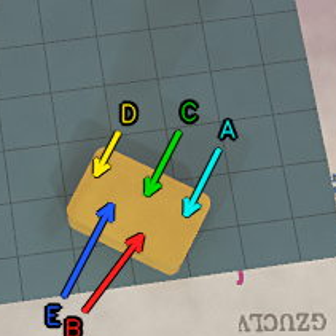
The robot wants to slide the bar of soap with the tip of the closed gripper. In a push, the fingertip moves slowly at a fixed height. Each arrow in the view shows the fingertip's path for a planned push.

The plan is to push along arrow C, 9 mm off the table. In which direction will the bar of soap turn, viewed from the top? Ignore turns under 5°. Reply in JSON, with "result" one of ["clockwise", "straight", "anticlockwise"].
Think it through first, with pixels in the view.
The push goes from [178, 132] to [147, 193].
In the view, it goes mostly down.
The center of mass is at [137, 211].
The push's line passes through the center of mass.
Pushing down, through the center of mass, slides it with almost no turn.
Answer: {"result": "straight"}
